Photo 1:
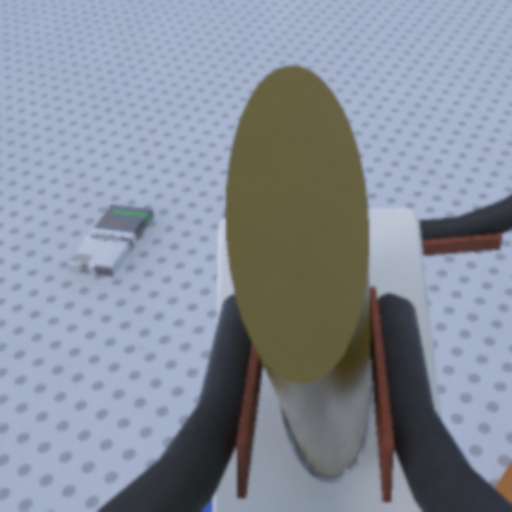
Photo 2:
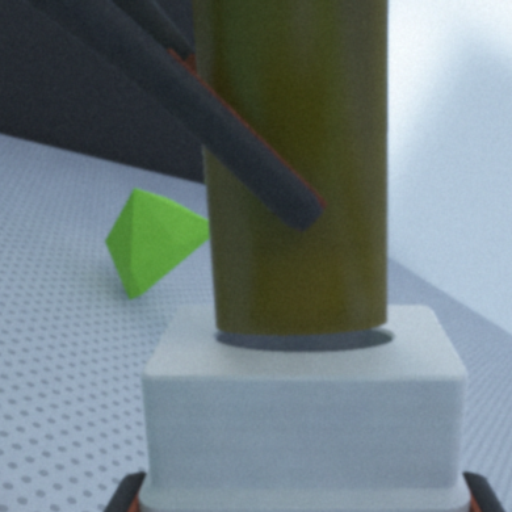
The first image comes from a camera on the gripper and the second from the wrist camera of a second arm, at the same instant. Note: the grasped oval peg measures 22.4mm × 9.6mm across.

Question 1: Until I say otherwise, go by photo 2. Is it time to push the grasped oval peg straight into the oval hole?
Not yet. Tilt the grasped oval peg's tail end 3° to the near side, pivoting on its tip. Then guide it straight in.

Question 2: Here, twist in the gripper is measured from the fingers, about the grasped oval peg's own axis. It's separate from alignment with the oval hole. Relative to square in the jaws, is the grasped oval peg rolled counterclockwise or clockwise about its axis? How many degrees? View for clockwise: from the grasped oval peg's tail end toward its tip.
Counterclockwise, 5°
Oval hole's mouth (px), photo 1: (325, 365)
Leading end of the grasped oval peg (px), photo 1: (326, 364)
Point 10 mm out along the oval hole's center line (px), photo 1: (327, 340)
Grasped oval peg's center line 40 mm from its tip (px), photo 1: (302, 238)
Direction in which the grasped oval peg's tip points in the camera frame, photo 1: [0.05, 0.53, 0.84]
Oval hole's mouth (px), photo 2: (304, 335)
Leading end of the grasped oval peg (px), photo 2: (301, 323)
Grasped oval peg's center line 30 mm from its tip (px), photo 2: (293, 79)
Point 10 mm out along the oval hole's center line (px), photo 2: (304, 261)
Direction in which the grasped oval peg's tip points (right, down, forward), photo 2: [0.03, 0.96, 0.27]
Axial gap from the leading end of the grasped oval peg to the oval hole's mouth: 2 mm
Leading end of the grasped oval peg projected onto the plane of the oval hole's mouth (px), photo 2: (301, 335)
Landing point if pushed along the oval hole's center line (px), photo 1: (325, 368)

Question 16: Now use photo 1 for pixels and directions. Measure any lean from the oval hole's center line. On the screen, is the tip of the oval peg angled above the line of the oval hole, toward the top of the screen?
Yes
